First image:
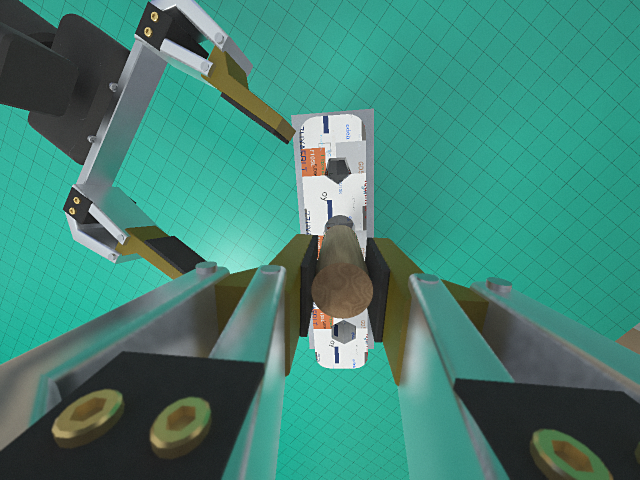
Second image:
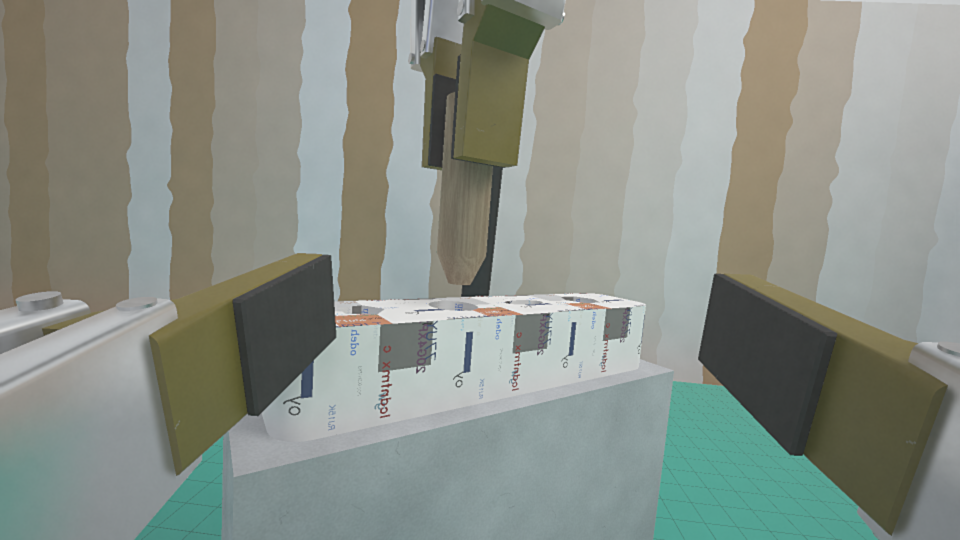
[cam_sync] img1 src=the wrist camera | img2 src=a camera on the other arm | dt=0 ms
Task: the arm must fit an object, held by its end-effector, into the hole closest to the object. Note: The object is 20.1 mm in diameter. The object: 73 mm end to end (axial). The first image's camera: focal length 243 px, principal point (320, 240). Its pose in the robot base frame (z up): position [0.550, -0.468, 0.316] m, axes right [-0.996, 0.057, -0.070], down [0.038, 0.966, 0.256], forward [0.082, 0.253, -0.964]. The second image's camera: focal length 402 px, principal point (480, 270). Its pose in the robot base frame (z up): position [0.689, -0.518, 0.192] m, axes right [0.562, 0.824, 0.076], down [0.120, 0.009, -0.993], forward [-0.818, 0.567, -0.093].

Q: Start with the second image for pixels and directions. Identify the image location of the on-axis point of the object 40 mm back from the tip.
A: (466, 184)

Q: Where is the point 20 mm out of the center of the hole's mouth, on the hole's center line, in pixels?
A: (456, 257)

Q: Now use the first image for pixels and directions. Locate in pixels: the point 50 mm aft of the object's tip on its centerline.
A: (341, 266)

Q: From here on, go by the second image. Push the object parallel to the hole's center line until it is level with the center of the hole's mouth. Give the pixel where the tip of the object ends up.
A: (457, 305)

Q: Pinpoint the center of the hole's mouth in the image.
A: (453, 305)

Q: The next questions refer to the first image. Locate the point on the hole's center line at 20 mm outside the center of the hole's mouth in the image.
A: (340, 238)

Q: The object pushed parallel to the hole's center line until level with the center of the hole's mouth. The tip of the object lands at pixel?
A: (339, 233)

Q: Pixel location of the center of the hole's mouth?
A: (339, 230)

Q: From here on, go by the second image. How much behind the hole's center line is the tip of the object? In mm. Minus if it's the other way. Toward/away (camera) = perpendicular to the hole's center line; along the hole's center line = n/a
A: 0.9

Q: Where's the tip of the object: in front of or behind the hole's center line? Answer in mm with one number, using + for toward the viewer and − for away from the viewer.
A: -0.9

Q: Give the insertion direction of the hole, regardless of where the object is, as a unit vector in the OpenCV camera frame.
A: [-0.08, 0.99, 0.09]

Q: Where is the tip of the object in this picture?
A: (459, 283)

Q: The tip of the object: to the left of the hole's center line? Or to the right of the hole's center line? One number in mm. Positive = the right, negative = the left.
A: 1.8

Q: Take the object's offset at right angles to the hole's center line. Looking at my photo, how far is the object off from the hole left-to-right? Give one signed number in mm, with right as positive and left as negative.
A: +1.8 mm

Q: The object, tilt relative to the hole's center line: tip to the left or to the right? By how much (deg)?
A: 0.0 deg

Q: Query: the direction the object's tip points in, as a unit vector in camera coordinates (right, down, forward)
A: [-0.08, 0.99, 0.09]

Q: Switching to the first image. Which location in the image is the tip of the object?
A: (339, 237)
